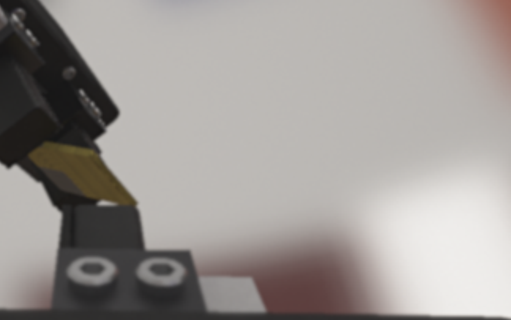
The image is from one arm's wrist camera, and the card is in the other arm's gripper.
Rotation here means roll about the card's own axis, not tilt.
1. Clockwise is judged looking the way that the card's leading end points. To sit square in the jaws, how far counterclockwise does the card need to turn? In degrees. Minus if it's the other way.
-8
